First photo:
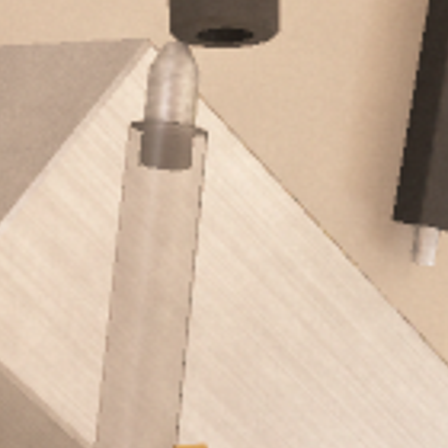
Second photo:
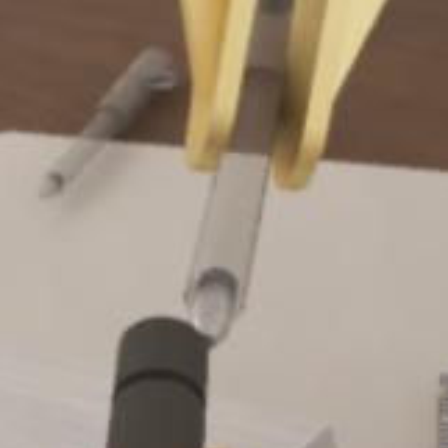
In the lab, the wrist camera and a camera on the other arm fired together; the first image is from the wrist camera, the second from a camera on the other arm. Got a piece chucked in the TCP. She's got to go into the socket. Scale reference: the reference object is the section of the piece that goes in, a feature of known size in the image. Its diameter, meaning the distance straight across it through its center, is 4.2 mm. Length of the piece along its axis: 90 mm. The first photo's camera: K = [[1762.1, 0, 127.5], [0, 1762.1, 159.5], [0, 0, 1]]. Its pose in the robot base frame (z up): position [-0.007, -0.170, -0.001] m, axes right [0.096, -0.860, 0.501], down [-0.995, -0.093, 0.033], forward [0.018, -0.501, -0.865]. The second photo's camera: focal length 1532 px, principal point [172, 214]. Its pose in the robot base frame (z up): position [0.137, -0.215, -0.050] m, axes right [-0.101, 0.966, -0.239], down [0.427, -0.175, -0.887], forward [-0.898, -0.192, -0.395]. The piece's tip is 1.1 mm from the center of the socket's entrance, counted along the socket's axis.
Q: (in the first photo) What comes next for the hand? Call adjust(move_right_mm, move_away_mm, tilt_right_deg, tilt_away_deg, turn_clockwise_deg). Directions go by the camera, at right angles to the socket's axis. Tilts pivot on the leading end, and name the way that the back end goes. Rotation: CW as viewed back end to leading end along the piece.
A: adjust(3.9, 1.4, 6, -1, 0)
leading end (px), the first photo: [177, 44]
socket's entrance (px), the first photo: [224, 35]
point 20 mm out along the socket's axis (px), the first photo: [228, 279]
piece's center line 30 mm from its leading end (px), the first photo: [138, 418]
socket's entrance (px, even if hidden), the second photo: [163, 348]
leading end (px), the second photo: [205, 342]
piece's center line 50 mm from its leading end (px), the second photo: [258, 97]
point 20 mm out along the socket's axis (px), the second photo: [174, 227]
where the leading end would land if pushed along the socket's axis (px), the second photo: [205, 349]
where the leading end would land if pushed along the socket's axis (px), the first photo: [177, 31]
